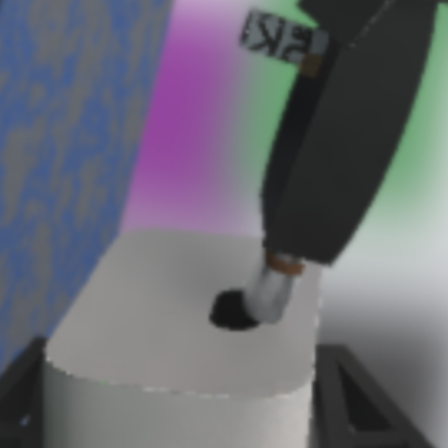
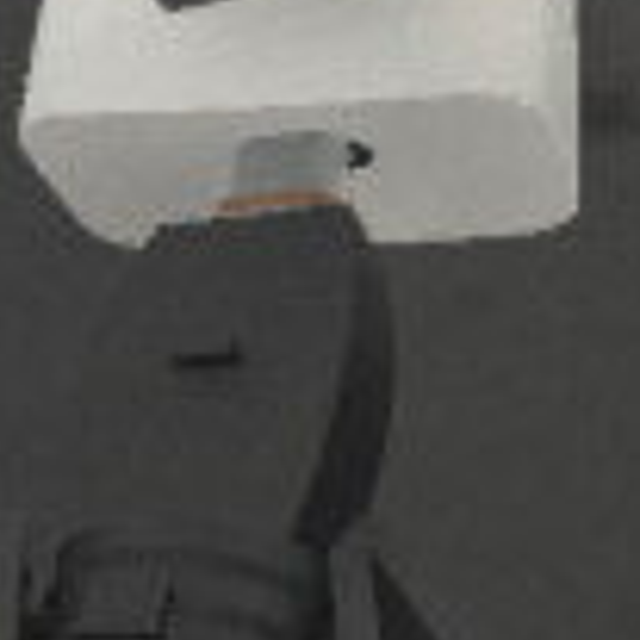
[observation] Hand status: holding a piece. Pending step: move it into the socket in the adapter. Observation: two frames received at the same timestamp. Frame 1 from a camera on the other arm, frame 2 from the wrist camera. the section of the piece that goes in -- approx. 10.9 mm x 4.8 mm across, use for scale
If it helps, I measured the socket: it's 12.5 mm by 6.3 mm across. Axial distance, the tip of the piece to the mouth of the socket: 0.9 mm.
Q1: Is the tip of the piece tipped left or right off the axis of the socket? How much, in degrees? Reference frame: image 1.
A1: 17° left
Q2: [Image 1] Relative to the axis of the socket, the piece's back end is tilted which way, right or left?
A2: Right
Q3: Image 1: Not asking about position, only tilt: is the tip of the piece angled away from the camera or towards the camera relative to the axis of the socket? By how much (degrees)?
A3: 1° away
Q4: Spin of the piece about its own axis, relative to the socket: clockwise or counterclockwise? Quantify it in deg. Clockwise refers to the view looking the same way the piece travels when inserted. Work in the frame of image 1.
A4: 8° counterclockwise
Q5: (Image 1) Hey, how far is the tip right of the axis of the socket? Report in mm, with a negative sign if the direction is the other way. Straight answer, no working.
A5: 3
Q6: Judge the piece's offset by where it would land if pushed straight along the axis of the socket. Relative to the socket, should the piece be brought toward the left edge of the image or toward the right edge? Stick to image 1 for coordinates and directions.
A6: It should be brought toward the left edge.
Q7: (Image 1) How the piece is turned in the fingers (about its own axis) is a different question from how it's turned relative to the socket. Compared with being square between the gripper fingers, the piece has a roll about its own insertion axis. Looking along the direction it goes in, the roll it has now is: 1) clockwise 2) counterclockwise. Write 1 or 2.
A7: 2
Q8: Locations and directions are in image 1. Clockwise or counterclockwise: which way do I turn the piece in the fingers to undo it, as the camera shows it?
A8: clockwise
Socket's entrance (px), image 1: (237, 309)
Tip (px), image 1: (261, 303)
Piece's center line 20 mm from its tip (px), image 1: (319, 168)
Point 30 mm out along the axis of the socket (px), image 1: (251, 86)
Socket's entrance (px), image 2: (305, 156)
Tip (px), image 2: (291, 151)
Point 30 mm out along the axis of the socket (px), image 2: (278, 468)
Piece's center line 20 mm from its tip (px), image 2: (252, 323)
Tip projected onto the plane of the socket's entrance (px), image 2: (291, 143)
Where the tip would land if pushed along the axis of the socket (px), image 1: (260, 309)
